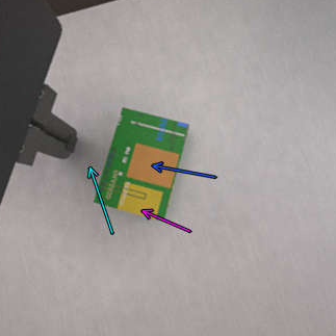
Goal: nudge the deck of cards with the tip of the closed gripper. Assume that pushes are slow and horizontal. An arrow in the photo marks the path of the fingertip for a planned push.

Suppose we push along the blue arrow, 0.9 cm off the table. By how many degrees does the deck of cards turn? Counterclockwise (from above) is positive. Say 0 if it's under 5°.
0
